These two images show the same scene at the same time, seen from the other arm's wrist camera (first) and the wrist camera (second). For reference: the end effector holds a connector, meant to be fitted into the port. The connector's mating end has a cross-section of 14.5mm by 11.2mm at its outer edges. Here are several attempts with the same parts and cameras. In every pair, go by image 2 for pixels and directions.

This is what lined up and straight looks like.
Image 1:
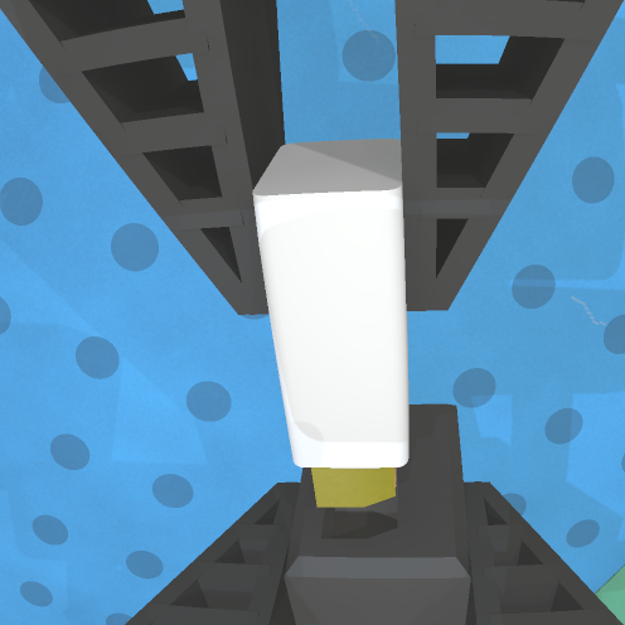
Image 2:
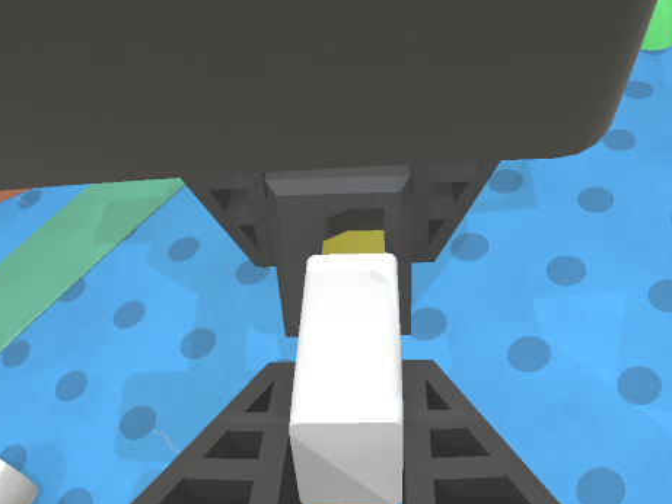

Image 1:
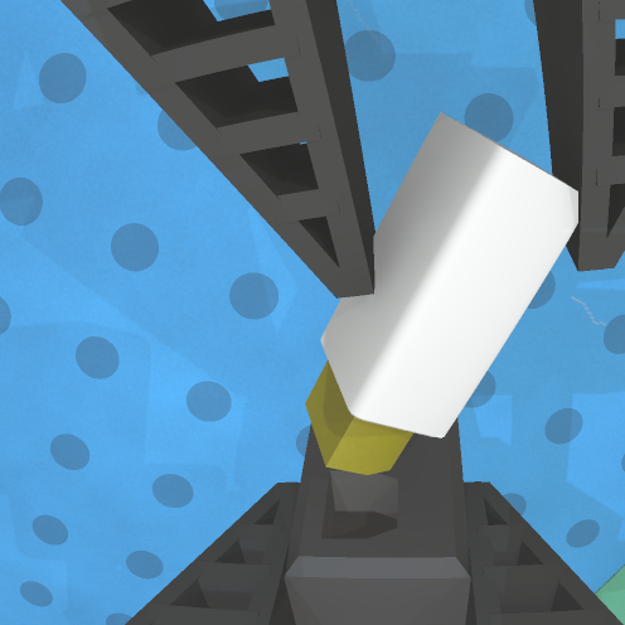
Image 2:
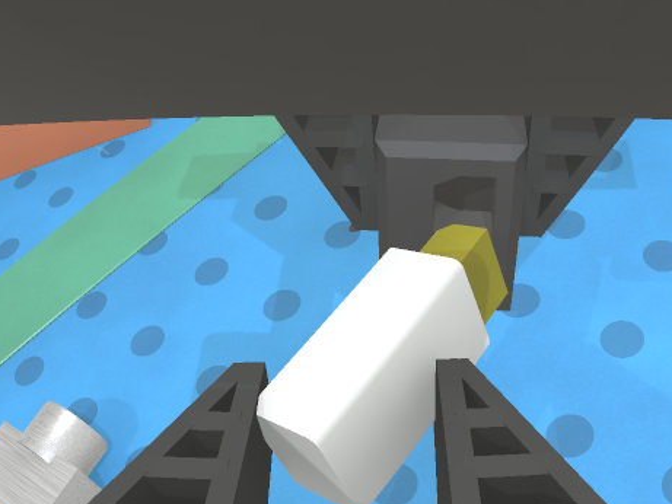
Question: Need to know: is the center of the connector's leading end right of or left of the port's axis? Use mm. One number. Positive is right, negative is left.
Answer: 1.5

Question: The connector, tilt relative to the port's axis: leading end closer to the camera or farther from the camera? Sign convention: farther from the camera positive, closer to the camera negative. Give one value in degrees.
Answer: -9

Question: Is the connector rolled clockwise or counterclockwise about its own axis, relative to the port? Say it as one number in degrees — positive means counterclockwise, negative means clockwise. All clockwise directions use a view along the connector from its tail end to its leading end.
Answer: 18

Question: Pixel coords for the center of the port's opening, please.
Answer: (464,209)

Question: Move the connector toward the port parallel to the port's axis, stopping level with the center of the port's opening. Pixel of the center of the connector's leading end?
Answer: (472,217)

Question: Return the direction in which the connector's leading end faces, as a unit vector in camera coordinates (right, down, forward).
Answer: [0.61, -0.62, 0.49]
